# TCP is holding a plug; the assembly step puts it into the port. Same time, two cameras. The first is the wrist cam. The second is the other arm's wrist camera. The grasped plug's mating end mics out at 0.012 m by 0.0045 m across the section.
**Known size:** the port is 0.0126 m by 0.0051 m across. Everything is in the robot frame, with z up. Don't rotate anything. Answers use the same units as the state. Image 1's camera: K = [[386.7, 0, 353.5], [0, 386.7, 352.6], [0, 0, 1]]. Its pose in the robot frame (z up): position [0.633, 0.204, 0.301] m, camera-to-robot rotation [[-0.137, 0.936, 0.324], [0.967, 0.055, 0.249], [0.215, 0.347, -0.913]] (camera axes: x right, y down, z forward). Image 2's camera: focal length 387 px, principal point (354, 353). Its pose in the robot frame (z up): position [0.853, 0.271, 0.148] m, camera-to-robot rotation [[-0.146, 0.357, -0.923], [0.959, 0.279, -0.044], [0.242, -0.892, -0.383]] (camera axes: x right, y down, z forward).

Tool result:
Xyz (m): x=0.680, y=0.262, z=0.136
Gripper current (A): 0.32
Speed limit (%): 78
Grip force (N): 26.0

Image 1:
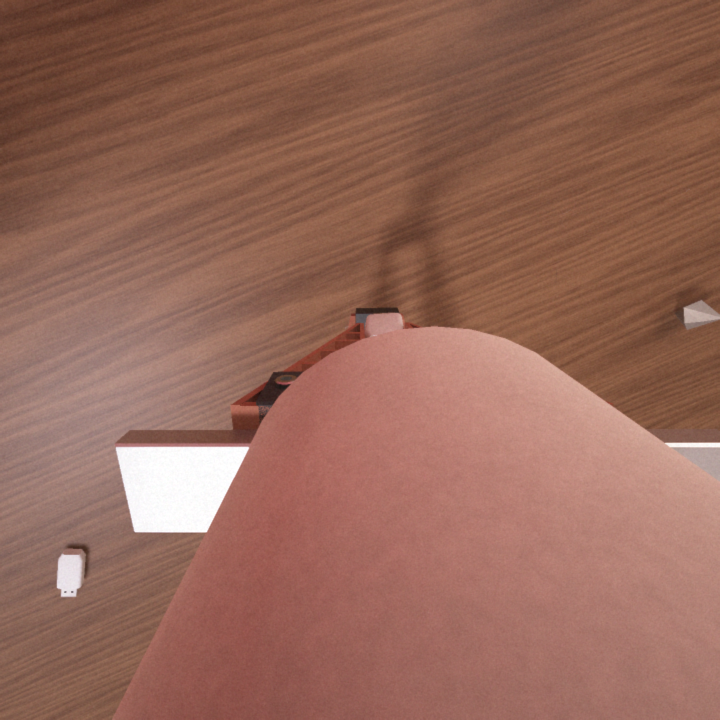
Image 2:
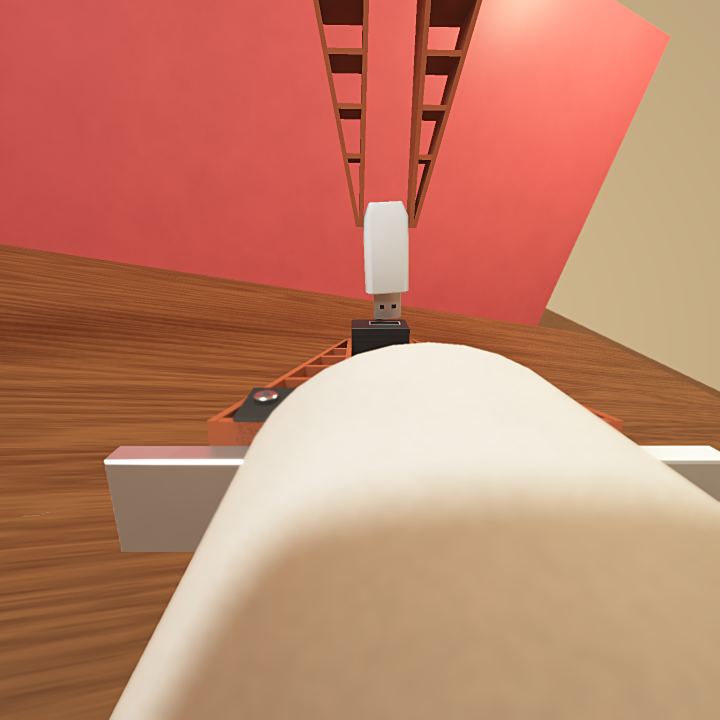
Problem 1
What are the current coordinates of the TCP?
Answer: x=0.680, y=0.262, z=0.136
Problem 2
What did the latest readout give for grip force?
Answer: 26.0 N
